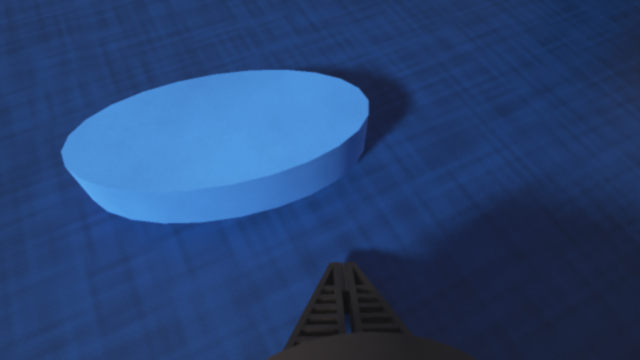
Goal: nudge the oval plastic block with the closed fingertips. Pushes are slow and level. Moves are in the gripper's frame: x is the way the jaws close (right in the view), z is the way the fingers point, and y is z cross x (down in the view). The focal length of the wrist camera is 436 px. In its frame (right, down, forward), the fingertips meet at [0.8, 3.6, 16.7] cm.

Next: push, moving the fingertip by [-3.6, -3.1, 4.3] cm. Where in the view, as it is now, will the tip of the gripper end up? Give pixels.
[256, 163]

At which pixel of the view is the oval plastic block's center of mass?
[226, 143]

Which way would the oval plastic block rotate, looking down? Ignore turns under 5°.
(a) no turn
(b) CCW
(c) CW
b

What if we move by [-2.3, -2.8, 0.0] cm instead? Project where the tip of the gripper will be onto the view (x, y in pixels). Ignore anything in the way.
[278, 208]

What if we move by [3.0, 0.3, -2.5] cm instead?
[438, 321]

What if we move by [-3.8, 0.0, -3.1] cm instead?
[229, 330]
